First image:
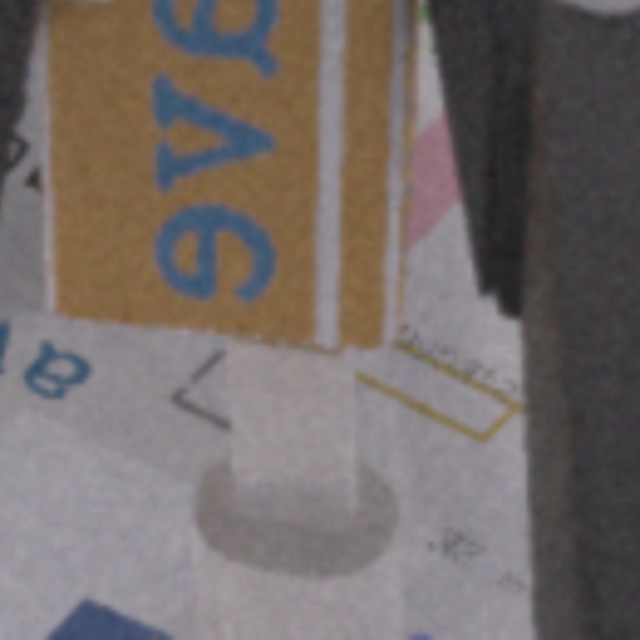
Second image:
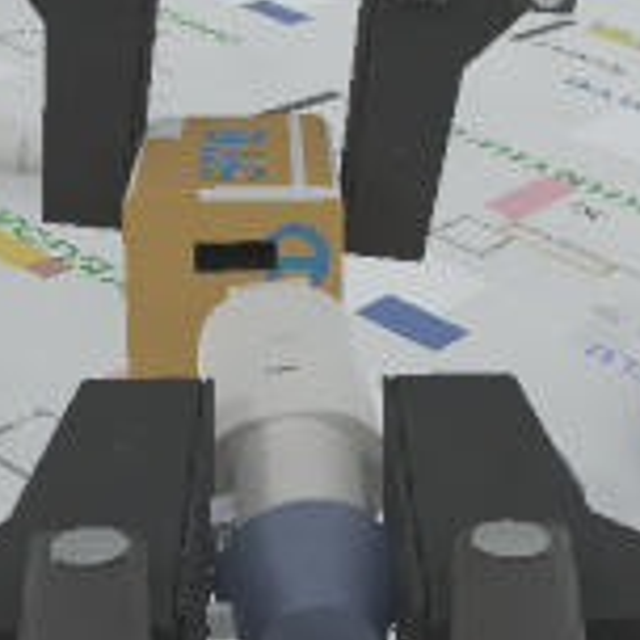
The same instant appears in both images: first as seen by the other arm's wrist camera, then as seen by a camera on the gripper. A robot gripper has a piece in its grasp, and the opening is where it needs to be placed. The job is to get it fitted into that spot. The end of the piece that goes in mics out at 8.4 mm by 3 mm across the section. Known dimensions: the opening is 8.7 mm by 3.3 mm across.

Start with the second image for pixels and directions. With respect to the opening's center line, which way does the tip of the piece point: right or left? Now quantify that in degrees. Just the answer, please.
left, 2°
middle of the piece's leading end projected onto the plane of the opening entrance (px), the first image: (290, 248)
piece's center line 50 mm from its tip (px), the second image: (299, 509)
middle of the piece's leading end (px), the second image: (269, 295)
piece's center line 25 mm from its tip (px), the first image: (299, 615)
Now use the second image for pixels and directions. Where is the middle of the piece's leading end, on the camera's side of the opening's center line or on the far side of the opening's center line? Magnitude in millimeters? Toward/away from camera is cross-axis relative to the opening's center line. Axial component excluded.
far side, 1.8 mm
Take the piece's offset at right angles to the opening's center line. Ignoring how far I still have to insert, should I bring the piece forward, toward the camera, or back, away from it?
I should bring it forward.
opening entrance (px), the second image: (235, 256)
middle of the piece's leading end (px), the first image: (289, 333)
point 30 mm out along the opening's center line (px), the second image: (230, 356)
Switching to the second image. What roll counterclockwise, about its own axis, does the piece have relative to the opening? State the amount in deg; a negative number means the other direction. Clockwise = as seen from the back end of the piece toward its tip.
6
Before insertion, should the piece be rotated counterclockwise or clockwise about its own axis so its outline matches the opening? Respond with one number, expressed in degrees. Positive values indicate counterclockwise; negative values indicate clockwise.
-6
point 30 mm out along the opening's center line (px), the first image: (233, 607)
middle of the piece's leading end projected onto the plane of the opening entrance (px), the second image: (269, 273)
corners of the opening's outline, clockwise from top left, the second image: (195, 242), (275, 241), (276, 270), (195, 272)
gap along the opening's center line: 7.2 mm
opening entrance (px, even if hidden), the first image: (235, 262)
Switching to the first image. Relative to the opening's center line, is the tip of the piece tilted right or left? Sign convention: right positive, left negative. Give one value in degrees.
-2
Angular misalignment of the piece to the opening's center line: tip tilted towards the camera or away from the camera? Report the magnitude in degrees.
0°
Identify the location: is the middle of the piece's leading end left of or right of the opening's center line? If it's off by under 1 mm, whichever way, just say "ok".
right
